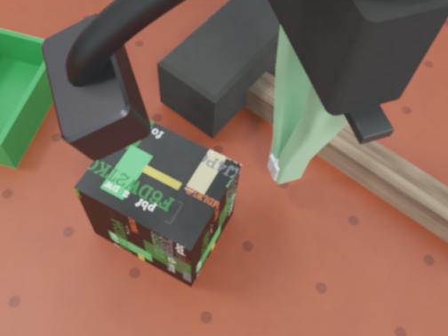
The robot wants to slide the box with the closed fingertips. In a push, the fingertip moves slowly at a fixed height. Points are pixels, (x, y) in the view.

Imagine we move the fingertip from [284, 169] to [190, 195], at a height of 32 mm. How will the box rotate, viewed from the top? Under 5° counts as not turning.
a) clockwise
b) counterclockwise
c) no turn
a
